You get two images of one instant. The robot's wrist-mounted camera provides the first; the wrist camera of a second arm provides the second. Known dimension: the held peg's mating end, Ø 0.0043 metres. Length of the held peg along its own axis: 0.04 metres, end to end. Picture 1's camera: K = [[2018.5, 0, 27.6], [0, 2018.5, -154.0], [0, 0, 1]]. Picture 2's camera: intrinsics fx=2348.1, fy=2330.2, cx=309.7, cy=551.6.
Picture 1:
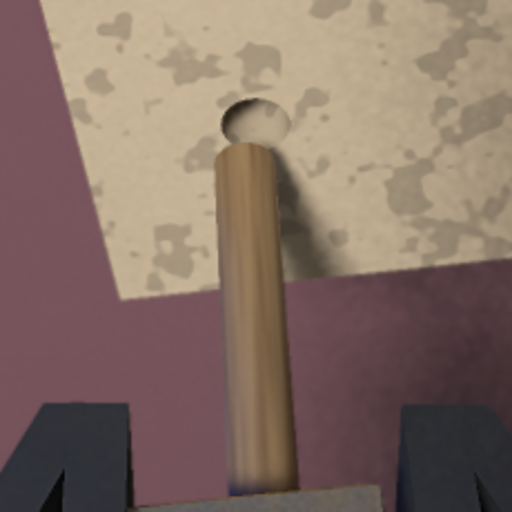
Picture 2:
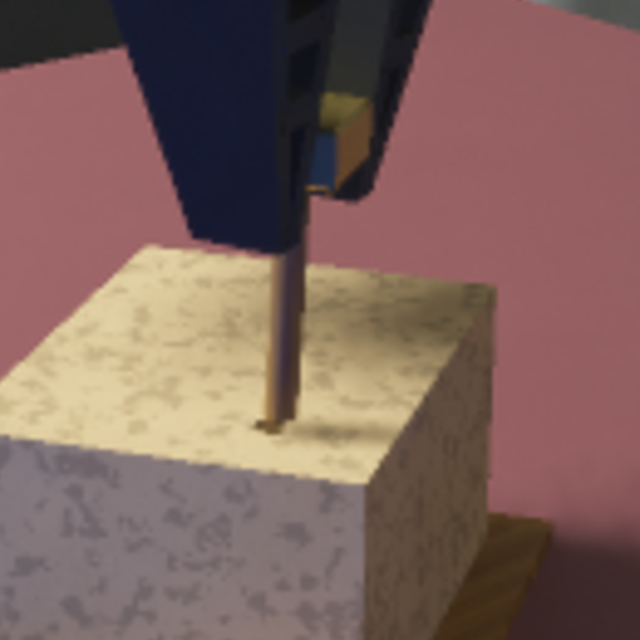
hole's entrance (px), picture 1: (255, 124)
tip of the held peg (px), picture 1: (244, 160)
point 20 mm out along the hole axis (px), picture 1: (265, 339)
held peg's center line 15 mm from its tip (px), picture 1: (254, 328)
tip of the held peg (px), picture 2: (280, 416)
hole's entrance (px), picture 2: (272, 426)
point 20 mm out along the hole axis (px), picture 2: (272, 276)
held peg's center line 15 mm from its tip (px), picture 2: (286, 303)
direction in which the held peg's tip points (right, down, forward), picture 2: [-0.05, 0.88, 0.47]
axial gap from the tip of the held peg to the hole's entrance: 2.0 mm
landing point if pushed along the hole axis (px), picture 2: (280, 430)
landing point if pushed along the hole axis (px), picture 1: (243, 141)
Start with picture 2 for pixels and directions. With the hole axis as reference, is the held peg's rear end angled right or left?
right
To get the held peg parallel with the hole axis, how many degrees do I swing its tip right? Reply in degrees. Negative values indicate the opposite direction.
3
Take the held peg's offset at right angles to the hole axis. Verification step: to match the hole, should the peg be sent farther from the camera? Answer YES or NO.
YES
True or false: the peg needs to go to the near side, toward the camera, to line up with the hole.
False
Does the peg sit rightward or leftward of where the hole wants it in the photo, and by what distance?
Rightward, 1.0 mm
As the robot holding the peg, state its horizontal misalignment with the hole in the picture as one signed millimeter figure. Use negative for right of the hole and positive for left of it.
-1.0 mm
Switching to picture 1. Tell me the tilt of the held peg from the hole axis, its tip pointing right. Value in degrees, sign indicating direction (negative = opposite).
-1
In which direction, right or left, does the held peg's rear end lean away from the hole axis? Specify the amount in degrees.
1 deg right
